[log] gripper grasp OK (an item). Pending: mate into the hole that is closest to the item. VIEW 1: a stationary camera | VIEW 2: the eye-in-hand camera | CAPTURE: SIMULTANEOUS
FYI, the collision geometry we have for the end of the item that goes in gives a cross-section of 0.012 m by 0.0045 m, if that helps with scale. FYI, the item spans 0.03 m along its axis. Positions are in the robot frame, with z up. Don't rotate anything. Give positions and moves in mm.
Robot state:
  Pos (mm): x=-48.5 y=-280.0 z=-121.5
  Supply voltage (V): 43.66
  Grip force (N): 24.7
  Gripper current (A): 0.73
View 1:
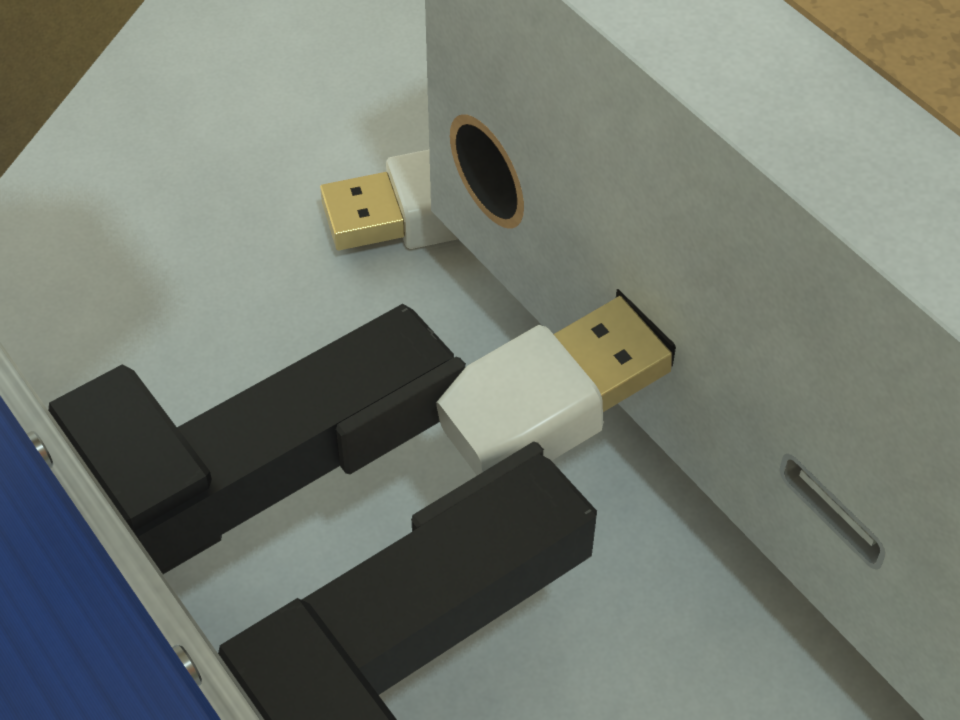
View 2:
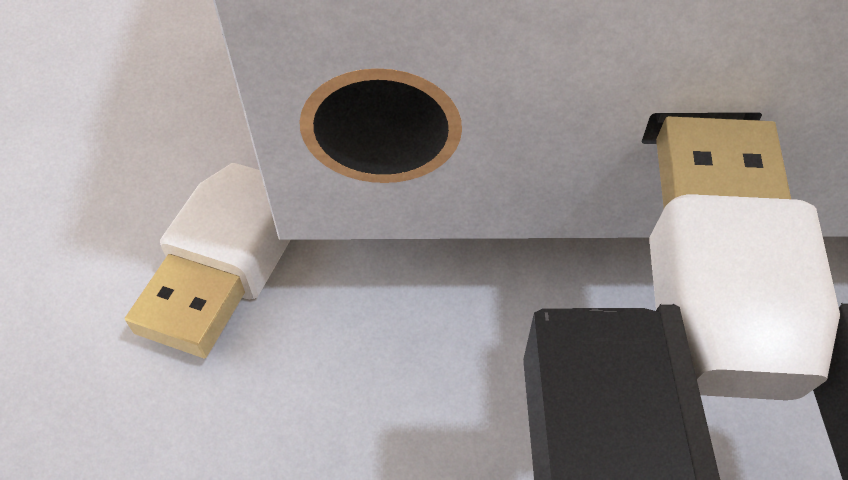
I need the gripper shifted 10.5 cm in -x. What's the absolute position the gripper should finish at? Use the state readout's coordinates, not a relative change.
x=-153.5 y=-280.0 z=-121.5
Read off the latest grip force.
24.7 N
